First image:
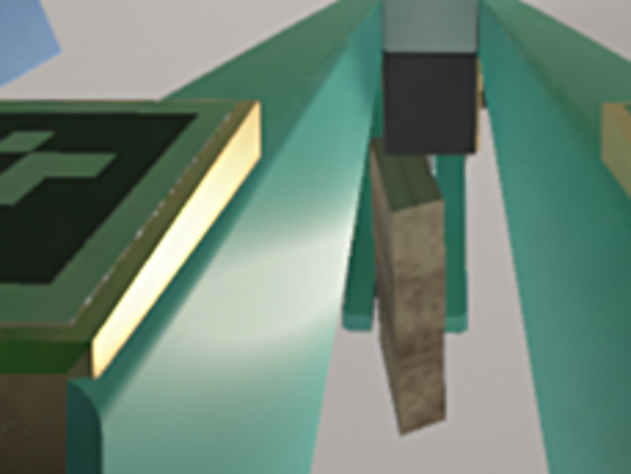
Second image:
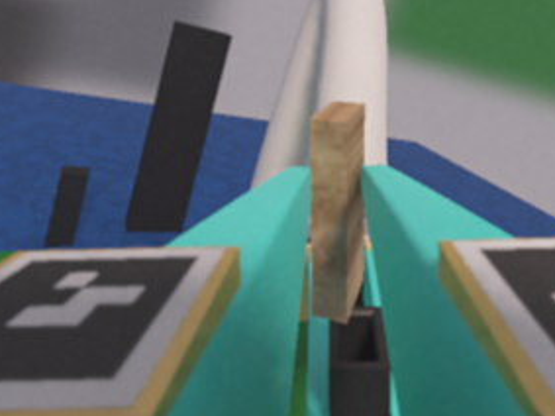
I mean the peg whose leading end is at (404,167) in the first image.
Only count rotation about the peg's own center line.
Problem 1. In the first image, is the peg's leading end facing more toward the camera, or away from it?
Toward

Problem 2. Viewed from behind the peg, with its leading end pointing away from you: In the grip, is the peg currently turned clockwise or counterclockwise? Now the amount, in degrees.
Clockwise, 17 degrees

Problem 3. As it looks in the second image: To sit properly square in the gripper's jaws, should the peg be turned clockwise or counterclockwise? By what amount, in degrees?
Counterclockwise, 17 degrees

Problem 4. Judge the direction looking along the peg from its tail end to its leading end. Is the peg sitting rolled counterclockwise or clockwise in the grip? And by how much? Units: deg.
Clockwise, 17 degrees

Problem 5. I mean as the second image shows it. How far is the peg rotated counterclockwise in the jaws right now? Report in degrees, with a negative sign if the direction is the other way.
-17
